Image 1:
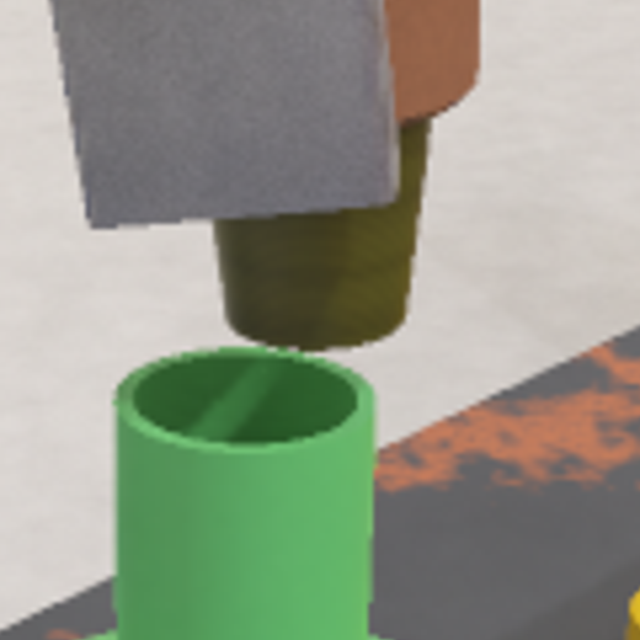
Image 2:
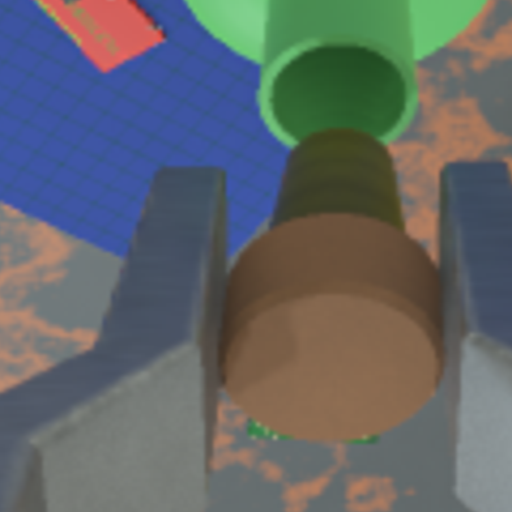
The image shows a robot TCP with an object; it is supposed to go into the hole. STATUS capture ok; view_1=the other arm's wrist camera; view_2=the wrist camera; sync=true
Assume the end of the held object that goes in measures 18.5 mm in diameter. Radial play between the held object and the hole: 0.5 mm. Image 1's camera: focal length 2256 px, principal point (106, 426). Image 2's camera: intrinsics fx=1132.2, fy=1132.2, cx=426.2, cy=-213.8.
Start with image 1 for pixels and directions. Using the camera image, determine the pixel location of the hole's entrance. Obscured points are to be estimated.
(244, 397)

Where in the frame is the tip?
(315, 314)

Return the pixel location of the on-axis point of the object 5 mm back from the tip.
(315, 258)

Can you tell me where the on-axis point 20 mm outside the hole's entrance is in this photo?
(247, 174)

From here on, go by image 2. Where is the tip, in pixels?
(339, 170)

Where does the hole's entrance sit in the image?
(338, 98)

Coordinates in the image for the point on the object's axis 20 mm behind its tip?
(334, 289)

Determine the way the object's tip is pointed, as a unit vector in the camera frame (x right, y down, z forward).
[-0.04, -0.41, 0.91]

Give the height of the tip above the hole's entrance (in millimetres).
7.9

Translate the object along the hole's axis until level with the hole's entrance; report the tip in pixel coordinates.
(339, 130)

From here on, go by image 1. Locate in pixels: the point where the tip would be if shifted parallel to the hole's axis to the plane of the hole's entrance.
(313, 400)

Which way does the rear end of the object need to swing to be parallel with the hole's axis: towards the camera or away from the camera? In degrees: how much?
2° away
